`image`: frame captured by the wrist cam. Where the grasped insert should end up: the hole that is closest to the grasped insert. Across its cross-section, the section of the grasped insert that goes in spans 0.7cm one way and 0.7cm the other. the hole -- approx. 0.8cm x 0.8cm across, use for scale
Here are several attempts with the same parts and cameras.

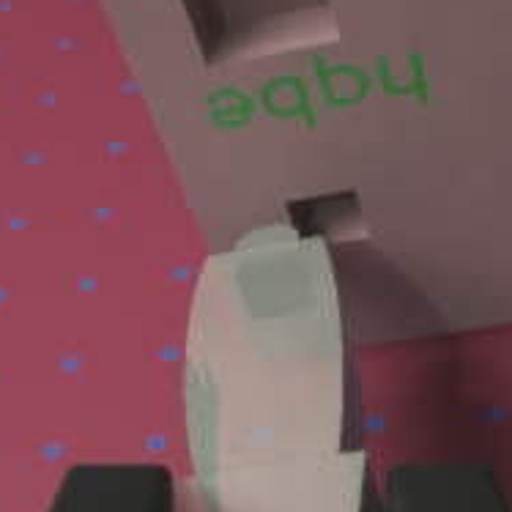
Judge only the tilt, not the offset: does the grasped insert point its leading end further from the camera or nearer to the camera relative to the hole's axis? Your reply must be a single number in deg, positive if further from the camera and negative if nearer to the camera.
2
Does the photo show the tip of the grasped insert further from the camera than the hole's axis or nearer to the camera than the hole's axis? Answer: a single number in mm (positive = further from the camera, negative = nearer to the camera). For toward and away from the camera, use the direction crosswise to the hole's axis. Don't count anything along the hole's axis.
1.2
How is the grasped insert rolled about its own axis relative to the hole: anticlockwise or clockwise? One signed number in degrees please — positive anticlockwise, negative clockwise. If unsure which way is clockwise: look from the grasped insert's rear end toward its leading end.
-1
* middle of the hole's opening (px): (327, 220)
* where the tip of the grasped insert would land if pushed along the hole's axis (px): (273, 228)

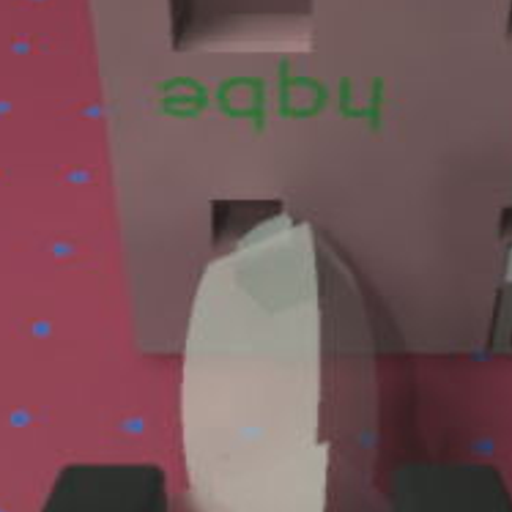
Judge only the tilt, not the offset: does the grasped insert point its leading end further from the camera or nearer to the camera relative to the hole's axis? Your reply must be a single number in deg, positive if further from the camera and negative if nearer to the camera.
0
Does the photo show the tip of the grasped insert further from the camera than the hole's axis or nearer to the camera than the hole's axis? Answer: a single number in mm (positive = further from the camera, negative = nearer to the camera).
-0.3
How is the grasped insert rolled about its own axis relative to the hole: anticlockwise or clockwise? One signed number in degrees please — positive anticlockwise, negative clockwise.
32
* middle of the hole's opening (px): (246, 224)
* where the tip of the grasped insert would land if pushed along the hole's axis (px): (280, 223)

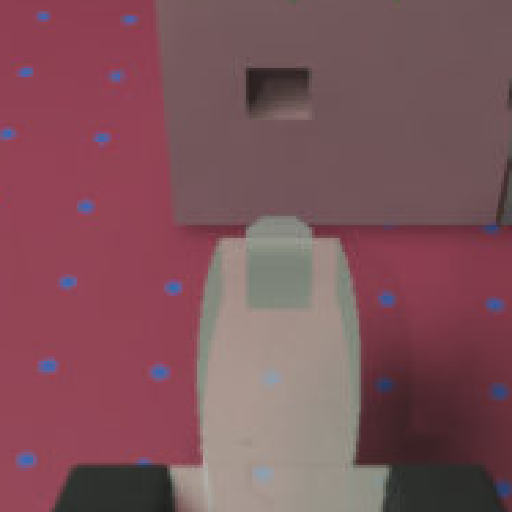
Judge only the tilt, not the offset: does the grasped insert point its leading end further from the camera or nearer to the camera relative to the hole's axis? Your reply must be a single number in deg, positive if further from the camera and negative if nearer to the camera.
0
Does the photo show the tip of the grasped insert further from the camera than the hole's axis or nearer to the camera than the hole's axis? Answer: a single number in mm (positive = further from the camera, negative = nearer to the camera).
0.0
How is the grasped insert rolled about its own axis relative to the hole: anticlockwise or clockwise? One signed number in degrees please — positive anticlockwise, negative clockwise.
0
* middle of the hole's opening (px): (279, 94)
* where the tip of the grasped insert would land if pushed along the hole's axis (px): (279, 94)

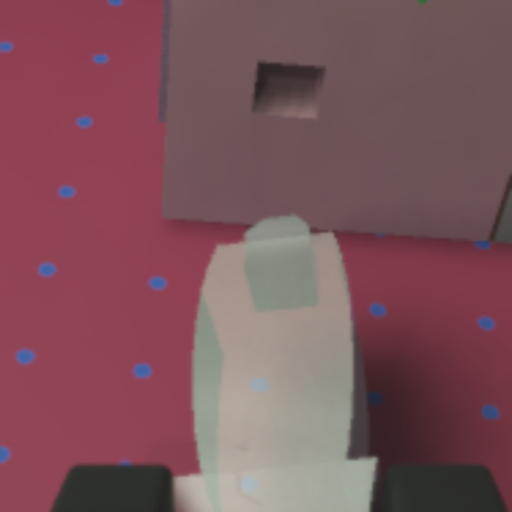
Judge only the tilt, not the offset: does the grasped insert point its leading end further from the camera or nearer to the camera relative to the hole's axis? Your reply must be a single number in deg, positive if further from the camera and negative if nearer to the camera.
0
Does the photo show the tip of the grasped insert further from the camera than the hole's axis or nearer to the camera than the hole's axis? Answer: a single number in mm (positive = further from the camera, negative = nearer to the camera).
4.0
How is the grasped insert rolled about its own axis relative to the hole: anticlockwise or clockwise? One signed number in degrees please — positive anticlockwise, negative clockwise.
16
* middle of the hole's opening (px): (287, 90)
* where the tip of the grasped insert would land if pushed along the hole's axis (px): (282, 115)

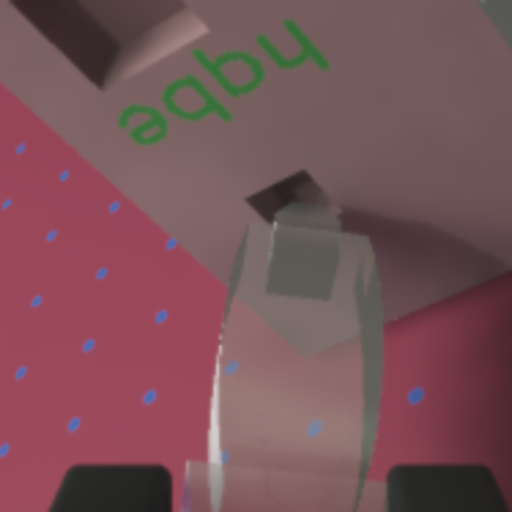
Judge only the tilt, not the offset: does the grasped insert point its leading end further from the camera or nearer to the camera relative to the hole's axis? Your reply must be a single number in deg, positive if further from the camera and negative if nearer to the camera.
-3
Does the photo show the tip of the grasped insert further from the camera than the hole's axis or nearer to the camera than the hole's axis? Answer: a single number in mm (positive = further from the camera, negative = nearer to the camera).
0.5
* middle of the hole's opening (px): (294, 205)
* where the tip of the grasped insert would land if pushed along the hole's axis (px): (305, 208)

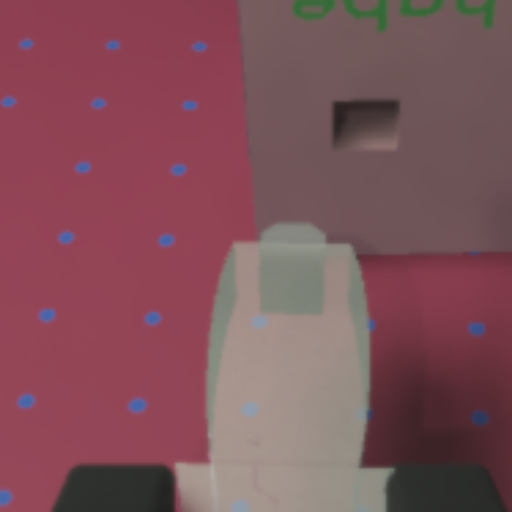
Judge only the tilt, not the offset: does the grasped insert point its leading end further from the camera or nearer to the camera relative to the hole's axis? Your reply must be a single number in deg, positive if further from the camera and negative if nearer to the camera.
1
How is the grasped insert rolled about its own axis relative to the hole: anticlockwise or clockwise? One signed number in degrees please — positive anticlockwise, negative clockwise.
-2
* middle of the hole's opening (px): (365, 125)
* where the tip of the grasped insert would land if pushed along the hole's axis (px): (292, 126)

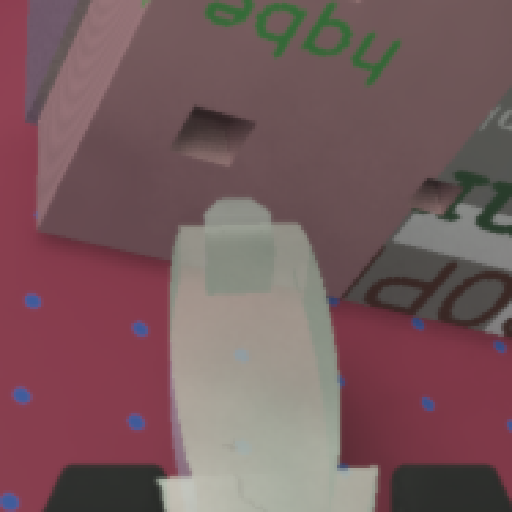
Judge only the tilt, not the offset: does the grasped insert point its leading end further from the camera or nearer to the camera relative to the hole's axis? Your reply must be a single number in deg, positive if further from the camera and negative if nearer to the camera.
-1
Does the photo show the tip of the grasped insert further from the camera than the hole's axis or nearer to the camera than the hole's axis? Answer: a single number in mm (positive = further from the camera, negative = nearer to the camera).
-3.9
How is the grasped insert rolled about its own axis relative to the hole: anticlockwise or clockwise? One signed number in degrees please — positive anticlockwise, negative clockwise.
22
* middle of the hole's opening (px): (212, 136)
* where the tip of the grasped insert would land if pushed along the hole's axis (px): (224, 112)

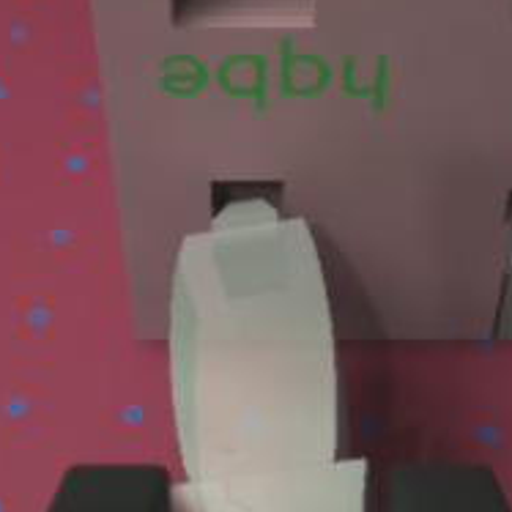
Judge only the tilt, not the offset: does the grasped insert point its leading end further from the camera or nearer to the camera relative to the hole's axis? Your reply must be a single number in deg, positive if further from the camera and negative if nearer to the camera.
-4
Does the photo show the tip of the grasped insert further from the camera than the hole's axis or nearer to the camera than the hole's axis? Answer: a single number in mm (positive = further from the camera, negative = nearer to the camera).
0.2
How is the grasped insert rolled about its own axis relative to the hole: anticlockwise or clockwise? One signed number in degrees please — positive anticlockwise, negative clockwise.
9
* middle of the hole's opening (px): (247, 207)
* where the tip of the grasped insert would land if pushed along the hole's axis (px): (248, 209)
